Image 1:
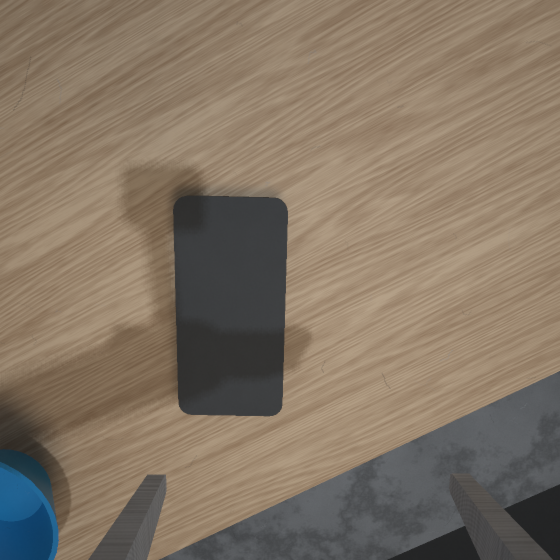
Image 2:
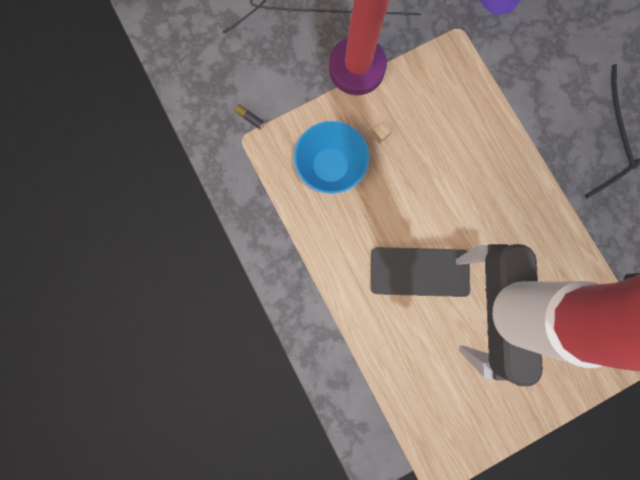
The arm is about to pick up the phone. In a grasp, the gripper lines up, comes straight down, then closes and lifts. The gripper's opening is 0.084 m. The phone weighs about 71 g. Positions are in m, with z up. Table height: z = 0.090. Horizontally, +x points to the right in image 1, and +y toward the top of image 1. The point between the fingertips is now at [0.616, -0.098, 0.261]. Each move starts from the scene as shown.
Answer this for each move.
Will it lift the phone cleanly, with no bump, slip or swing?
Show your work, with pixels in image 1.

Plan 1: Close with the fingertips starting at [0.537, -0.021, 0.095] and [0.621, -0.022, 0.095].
Open fingertips: [161, 195] and [298, 195]
Their height above the table: 0.005 m
Way in: clear.
The fingers overlap it by 0.004 m from their tips.
They meet a corner or a slope.
That's too steep for friction to hold.
Answer: No

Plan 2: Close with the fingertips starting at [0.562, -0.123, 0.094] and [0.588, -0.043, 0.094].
Open fingertips: [208, 350] and [245, 230]
Their height above the table: 0.004 m
Way in: a finger hits the phone at [208, 359].
Answer: No

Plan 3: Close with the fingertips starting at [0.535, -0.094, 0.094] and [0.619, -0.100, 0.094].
Open fingertips: [165, 309] and [294, 317]
Their height above the table: 0.004 m
Way in: clear.
The fingers overlap it by 0.005 m from their tips.
Width at the pads: 0.069 m
Once gripped, the pads press on it head-on.
Weight: about 71 g
Center of mass: [231, 310], 0.002 m horizontally from the middle of where it's gripped
The pads can hold that.
Answer: Yes

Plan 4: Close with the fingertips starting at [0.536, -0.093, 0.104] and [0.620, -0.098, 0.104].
Open fingertips: [162, 311] and [296, 320]
Their height above the table: 0.014 m
Way in: clear.
Between the pads: nothing. They close 0.006 m short of it.
Answer: No

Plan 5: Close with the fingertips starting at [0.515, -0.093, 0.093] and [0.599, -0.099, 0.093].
Open fingertips: [134, 307] and [263, 315]
Their height above the table: 0.003 m
Way in: a finger hits the phone at [269, 314].
Answer: No

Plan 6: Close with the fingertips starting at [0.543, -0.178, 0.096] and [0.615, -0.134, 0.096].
Open fingertips: [182, 426] and [287, 367]
Their height above the table: 0.006 m
Way in: clear.
The fingers overlap it by 0.003 m from their tips.
They meet a corner or a slope.
That's too steep for friction to hold.
Answer: No

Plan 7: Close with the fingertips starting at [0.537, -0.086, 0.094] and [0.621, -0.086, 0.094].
Open fingertips: [167, 296] and [297, 297]
Their height above the table: 0.004 m
Way in: clear.
The fingers overlap it by 0.005 m from their tips.
Width at the pads: 0.069 m
Once gripped, the pads press on it head-on.
Weight: about 71 g
Center of mass: [231, 310], 0.009 m horizontally from the middle of where it's gripped
The pads can hold that.
Answer: Yes

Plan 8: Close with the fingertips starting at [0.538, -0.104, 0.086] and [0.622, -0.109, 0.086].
Open fingertips: [174, 320] and [298, 327]
Their height above the table: -0.004 m
Way in: a finger hits the table at [166, 318].
Answer: No
